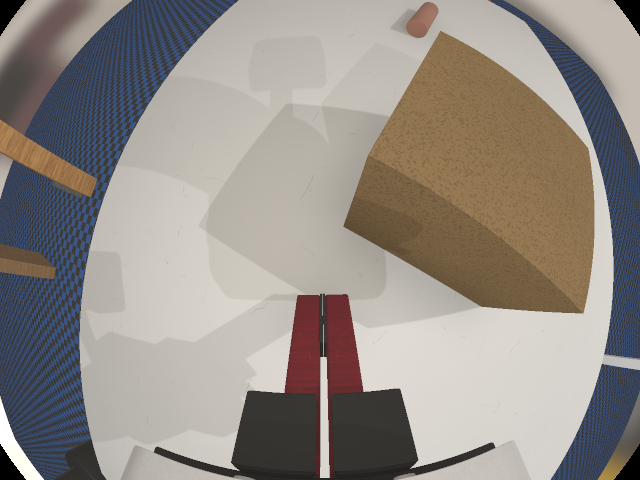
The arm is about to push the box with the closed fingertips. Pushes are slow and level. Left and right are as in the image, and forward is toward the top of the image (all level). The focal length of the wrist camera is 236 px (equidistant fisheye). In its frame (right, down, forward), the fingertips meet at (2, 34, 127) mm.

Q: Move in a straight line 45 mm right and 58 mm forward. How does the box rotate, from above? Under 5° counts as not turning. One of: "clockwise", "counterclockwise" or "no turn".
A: clockwise
